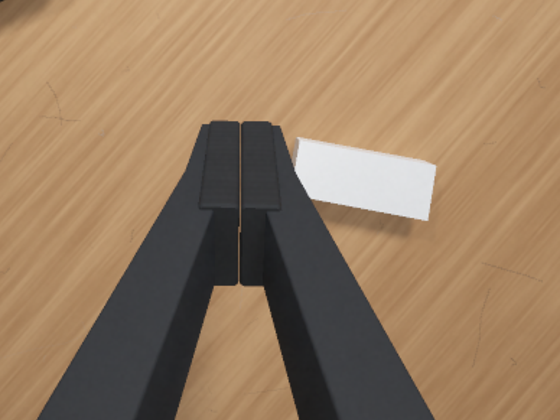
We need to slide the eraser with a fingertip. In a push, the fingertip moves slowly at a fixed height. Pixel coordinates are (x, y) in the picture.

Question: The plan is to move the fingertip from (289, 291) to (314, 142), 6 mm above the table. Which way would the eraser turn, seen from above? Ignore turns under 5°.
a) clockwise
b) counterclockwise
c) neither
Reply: a
